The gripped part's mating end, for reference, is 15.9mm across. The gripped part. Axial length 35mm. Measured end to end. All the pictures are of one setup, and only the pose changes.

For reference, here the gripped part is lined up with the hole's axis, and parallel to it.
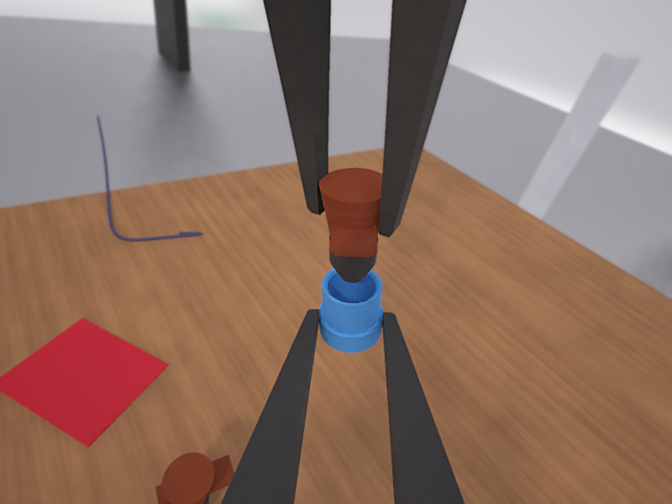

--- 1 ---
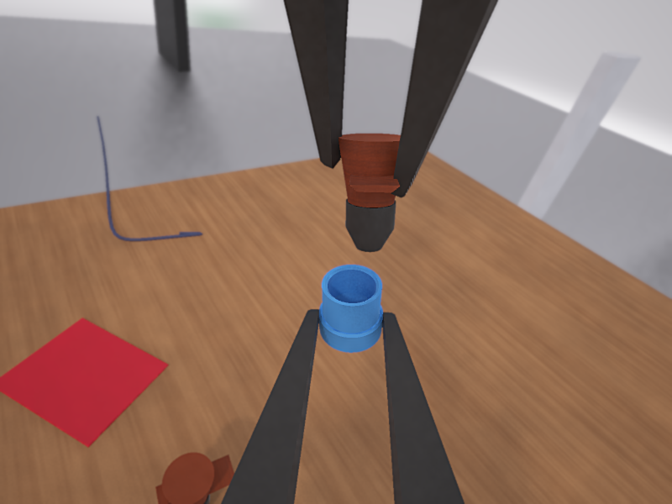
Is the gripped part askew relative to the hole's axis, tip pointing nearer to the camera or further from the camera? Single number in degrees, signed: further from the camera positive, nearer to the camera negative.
-15
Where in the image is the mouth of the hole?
(351, 283)
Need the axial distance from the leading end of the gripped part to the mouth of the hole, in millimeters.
15.9 mm

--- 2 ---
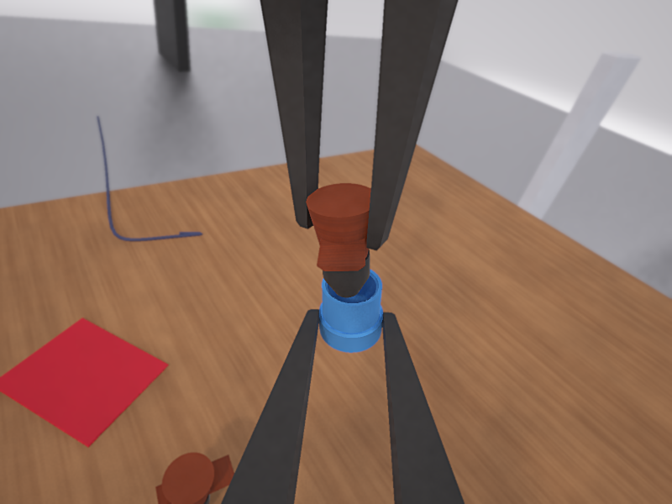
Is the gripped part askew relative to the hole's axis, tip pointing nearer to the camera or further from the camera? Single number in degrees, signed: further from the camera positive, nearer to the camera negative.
-2
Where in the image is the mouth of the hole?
(351, 283)
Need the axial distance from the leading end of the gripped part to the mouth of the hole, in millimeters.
0.7 mm

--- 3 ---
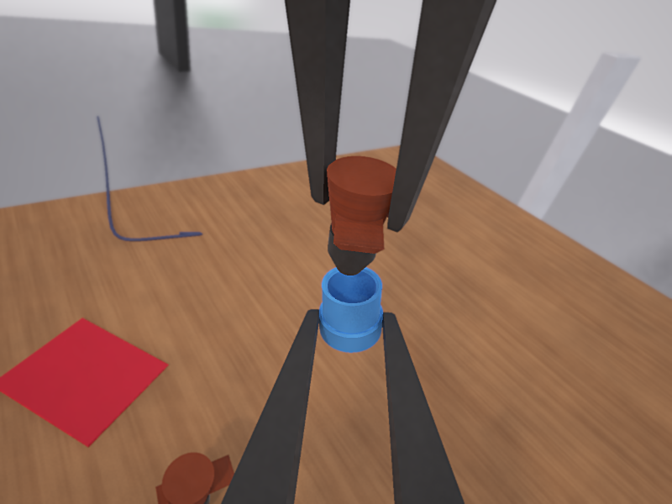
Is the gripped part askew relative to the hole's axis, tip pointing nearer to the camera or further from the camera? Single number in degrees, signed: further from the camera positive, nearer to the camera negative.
3
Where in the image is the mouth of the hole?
(351, 283)
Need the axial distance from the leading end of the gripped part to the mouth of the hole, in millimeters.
9.8 mm

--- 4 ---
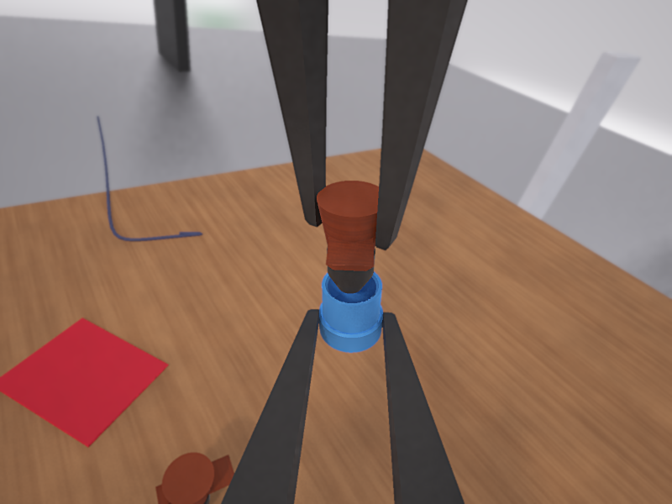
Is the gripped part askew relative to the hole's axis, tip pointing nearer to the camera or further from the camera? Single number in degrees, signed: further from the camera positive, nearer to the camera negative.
0
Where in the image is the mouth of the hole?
(351, 283)
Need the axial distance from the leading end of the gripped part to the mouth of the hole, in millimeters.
0.9 mm
